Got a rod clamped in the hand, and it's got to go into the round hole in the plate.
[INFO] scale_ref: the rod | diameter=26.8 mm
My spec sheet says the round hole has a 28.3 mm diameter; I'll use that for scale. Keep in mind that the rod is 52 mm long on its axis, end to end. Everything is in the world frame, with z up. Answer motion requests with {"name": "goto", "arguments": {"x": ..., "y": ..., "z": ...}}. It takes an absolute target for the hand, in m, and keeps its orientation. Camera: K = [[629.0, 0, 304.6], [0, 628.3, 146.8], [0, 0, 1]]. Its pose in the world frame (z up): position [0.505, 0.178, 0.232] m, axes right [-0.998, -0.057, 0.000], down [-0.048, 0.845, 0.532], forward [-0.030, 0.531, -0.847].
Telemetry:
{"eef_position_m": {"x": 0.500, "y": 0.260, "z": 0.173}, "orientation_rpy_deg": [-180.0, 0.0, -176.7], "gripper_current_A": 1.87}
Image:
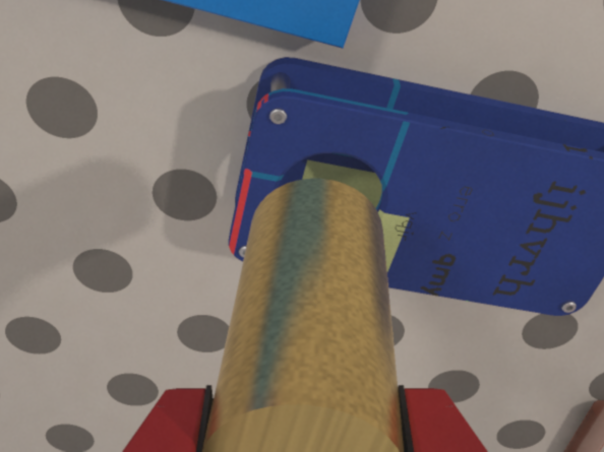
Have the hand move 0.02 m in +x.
{"name": "goto", "arguments": {"x": 0.520, "y": 0.260, "z": 0.173}}
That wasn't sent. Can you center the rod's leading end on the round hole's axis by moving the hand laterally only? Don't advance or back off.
{"name": "goto", "arguments": {"x": 0.495, "y": 0.277, "z": 0.173}}
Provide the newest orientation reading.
[-180.0, 0.0, -176.7]
